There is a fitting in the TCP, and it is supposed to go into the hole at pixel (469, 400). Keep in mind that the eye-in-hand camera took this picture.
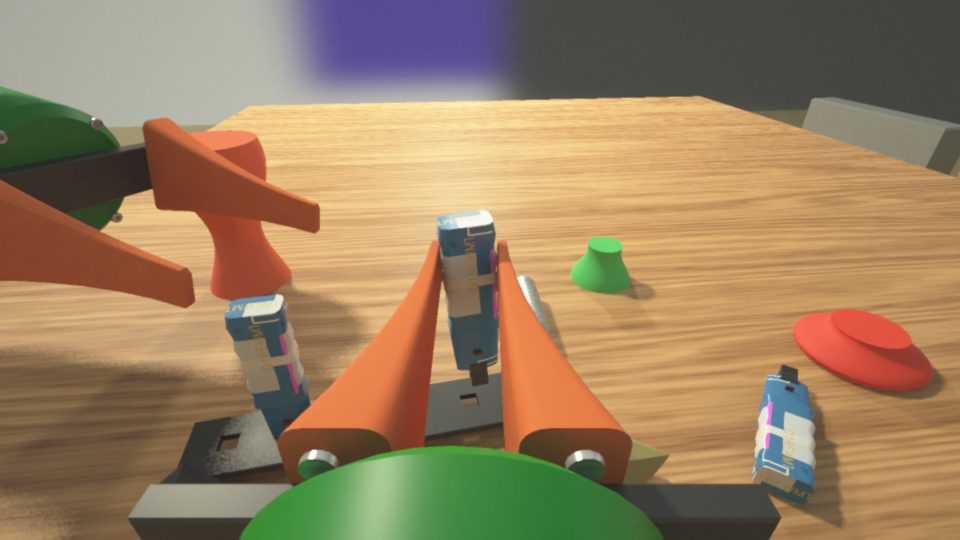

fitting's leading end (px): x=478, y=379
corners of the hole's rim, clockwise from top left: x=459, y=395, x=475, y=392, x=479, y=405, x=462, y=408
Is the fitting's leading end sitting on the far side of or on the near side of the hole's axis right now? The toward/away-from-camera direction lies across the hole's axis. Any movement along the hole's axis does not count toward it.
near side
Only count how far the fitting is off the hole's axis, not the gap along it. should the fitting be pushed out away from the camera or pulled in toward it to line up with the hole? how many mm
pushed out away from the camera, 7.6 mm
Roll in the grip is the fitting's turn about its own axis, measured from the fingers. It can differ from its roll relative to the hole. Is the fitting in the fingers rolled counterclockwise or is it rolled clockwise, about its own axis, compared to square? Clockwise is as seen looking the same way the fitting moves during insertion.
counterclockwise
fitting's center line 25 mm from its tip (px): x=474, y=326
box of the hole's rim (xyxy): [459, 392, 479, 408]
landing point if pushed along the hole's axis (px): x=479, y=414
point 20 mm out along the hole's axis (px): x=468, y=363
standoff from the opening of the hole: 0.0189 m
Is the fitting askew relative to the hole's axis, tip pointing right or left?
right
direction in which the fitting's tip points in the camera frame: [0.07, 0.86, 0.50]
